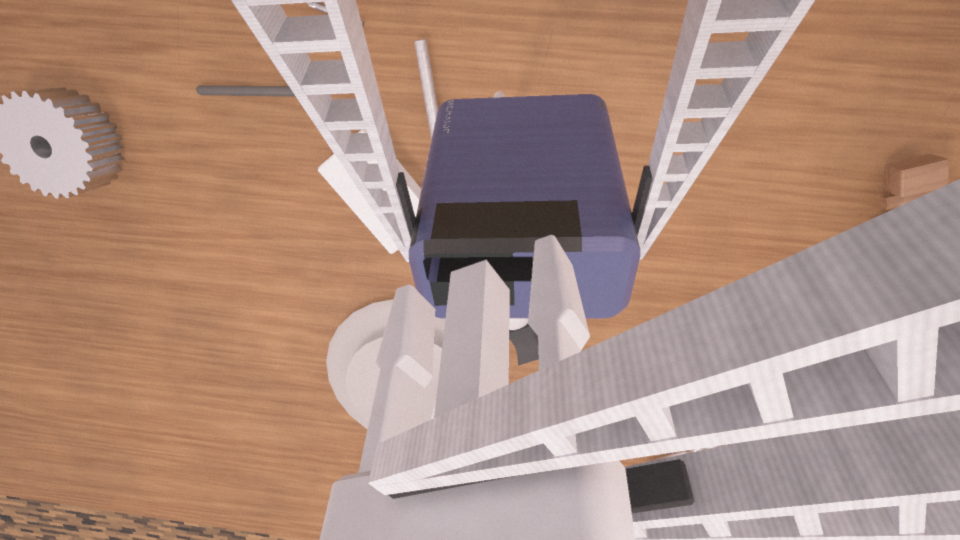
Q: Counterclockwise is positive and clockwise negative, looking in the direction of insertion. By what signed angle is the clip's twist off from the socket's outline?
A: +25°

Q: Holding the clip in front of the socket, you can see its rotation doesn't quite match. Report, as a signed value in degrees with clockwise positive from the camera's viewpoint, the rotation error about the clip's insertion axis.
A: -25 degrees

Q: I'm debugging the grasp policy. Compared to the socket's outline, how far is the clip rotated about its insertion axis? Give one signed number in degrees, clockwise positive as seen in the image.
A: -25°

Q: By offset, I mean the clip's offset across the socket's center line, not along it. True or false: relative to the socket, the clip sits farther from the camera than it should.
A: False

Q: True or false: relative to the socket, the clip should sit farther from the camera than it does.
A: True

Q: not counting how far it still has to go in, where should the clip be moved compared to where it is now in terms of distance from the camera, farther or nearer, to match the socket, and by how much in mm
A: farther, 28 mm

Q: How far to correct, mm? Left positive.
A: -2 mm

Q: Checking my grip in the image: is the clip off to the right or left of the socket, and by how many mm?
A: Left, 2 mm

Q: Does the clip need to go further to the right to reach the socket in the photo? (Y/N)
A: Y
